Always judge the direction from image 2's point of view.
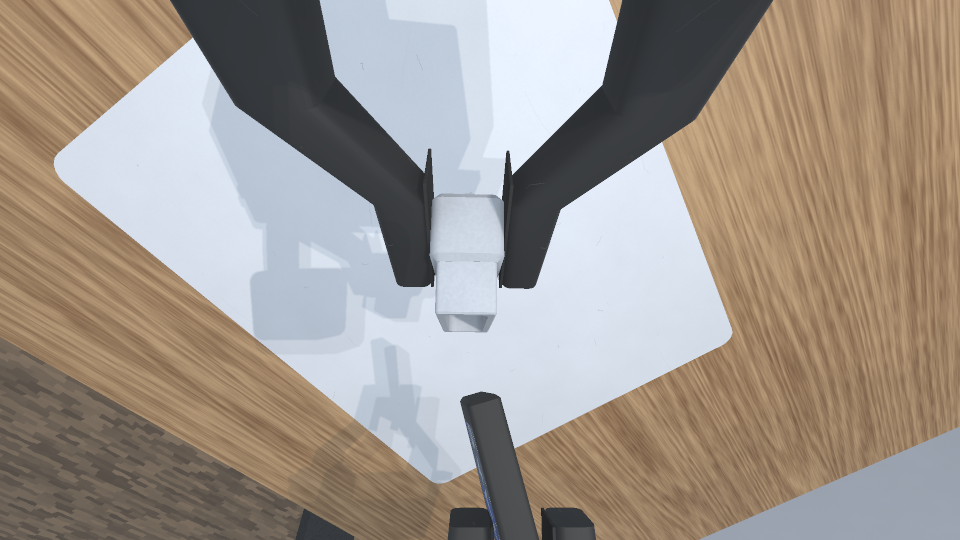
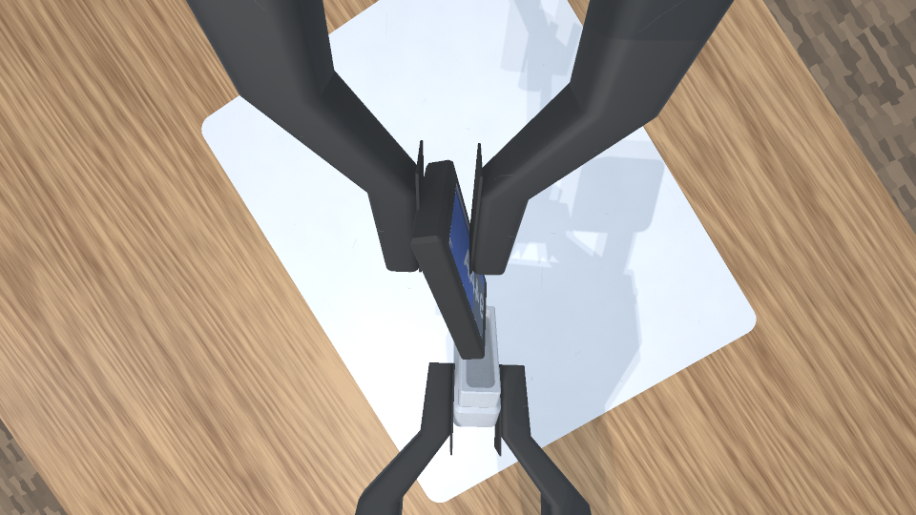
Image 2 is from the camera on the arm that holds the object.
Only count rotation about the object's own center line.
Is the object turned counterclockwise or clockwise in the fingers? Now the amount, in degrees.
clockwise, 4°
